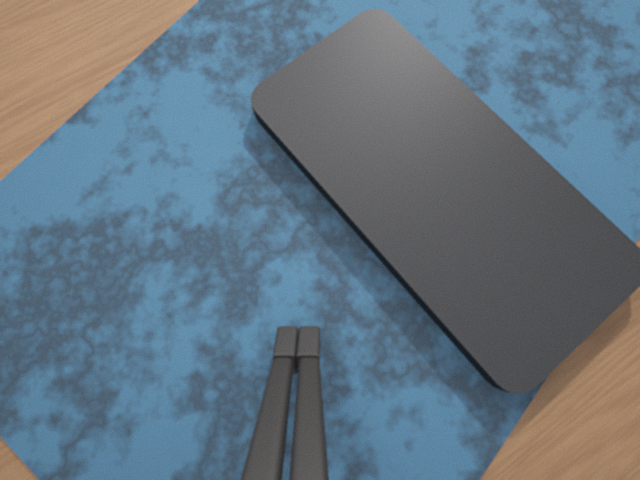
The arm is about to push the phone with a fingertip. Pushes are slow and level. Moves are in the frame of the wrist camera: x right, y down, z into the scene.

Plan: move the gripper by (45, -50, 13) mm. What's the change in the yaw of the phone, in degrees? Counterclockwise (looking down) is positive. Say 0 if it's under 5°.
0
